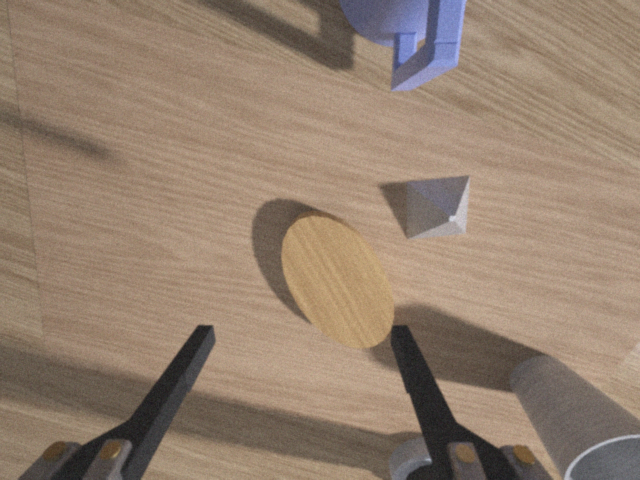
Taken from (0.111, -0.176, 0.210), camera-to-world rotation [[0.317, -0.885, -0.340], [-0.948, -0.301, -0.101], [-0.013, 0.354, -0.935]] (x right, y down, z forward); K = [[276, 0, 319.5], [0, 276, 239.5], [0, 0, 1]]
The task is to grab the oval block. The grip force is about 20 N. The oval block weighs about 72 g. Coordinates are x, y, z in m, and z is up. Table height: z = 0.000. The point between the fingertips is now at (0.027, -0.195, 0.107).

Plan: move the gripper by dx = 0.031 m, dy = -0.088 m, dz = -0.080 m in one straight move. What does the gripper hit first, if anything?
Nothing

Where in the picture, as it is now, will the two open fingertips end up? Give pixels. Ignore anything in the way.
(382, 259) and (494, 258)

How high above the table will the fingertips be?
0.026 m
